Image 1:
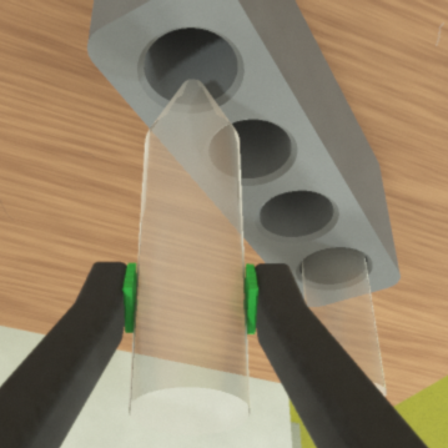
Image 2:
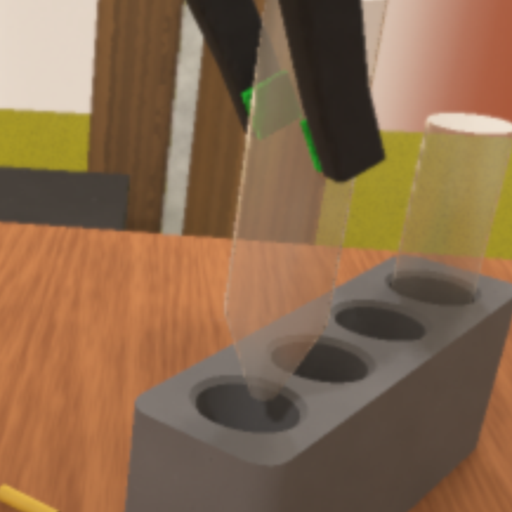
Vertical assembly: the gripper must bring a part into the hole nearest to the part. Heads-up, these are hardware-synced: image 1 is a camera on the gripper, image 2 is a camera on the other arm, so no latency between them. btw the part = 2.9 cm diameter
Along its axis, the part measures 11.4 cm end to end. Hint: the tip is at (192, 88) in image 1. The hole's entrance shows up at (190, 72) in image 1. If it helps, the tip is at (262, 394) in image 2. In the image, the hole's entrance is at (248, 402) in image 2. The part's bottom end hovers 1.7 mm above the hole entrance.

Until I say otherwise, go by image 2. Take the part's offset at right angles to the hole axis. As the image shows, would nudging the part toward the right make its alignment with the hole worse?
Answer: Yes
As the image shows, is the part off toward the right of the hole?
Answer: Yes
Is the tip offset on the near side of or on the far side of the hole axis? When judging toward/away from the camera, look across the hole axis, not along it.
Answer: far side
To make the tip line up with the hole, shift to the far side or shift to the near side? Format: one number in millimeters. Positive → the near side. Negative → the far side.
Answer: 3
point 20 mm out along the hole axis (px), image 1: (190, 116)
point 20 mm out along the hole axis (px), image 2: (257, 341)
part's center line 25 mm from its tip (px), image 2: (274, 318)
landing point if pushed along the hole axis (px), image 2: (261, 399)
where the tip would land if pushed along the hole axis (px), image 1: (192, 84)
